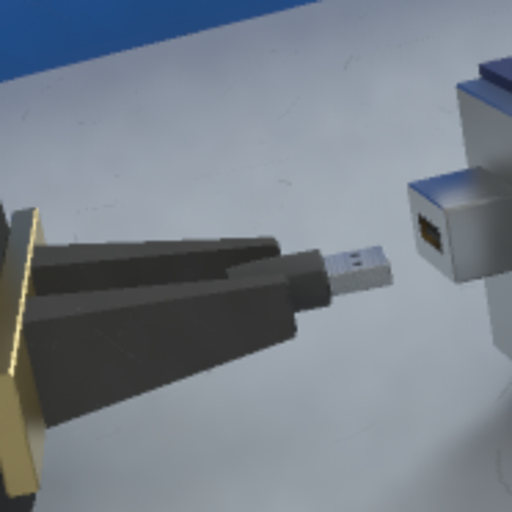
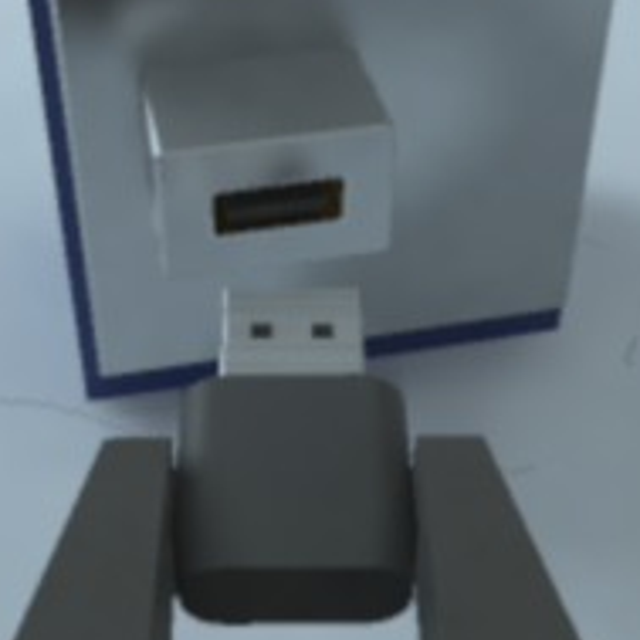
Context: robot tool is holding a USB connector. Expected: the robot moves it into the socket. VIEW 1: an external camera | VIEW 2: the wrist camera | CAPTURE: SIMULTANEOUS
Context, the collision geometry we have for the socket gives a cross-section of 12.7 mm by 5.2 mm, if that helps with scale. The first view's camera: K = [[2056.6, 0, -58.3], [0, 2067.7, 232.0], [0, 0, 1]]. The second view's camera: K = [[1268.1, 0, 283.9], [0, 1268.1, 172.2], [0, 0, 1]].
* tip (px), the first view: (387, 264)
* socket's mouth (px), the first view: (430, 233)
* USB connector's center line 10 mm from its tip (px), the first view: (336, 274)
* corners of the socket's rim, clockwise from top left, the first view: (417, 212), (439, 228), (443, 254), (421, 237)
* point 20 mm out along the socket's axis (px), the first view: (330, 257)
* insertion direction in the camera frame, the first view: [0.97, -0.23, 0.05]
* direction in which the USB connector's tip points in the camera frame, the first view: [0.97, -0.19, -0.15]
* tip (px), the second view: (292, 305)
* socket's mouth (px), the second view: (278, 206)
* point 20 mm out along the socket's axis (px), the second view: (326, 351)
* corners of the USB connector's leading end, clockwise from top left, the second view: (224, 287), (358, 285), (357, 322), (226, 323)
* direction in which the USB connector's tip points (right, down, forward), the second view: [0.00, -0.60, 0.80]
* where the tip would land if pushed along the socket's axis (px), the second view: (273, 244)
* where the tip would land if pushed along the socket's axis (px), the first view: (432, 254)

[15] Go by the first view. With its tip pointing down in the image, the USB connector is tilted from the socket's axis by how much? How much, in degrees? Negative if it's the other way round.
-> +2.5

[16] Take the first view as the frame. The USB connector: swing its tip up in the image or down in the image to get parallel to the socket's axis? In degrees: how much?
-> 2.5 deg up

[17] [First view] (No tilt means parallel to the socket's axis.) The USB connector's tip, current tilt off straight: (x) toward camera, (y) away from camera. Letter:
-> x

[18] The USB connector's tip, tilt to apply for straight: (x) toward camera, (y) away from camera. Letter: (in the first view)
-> y

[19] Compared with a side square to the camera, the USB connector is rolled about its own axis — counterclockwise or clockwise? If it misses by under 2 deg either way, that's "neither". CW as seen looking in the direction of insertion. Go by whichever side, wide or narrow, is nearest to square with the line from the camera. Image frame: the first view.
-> clockwise

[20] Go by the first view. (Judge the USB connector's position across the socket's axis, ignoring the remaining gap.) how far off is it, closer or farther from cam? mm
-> farther, 2.0 mm

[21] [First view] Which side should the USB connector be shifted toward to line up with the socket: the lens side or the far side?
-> the lens side

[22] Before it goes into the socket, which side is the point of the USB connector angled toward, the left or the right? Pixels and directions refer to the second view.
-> It's angled toward the right.

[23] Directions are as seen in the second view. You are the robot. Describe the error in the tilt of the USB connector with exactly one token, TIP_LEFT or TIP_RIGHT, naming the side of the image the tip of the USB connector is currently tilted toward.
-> TIP_RIGHT

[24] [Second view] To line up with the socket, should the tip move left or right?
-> right
